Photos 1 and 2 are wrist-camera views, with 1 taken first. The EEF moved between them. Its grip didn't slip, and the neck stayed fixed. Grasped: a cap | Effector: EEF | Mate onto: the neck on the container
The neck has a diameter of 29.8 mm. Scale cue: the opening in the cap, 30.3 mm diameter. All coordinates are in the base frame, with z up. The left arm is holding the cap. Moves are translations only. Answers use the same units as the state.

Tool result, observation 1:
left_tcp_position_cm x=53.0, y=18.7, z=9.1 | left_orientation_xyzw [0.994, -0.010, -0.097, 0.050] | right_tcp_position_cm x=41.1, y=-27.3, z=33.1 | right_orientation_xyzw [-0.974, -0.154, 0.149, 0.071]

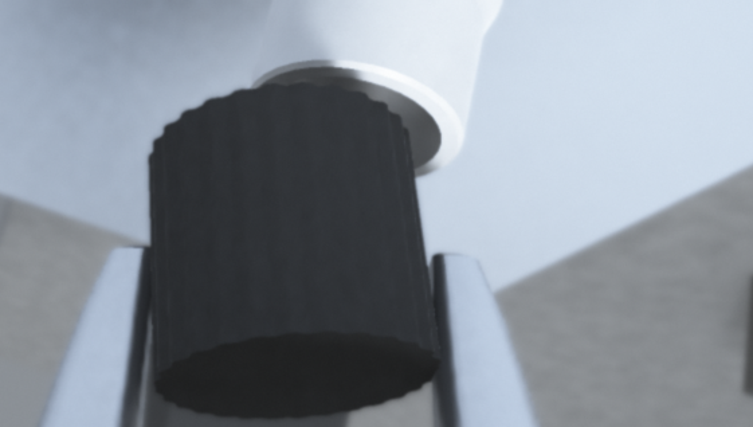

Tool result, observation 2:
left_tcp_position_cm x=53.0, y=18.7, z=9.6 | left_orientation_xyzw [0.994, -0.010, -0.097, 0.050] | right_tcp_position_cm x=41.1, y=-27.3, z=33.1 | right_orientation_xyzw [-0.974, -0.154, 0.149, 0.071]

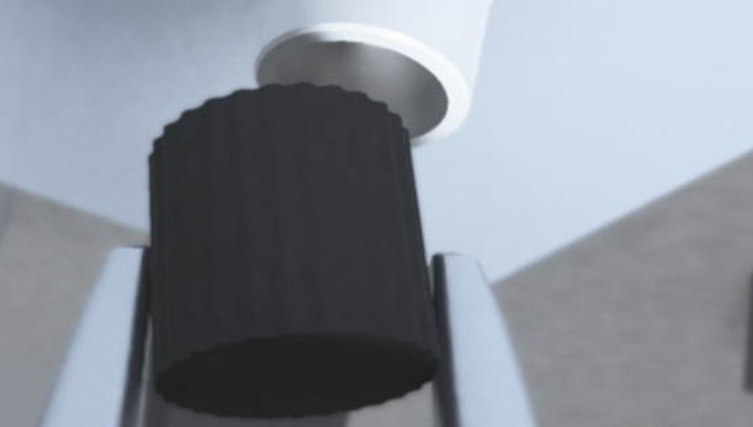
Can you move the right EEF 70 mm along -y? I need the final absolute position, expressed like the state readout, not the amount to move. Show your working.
Now at x=41.1, y=-27.3, z=33.1
Move by x=0.0, y=-7.0, z=0.0
x: 41.1 + 0.0 = 41.1
y: -27.3 - 7.0 = -34.3
z: 33.1 + 0.0 = 33.1
Answer: x=41.1, y=-34.3, z=33.1
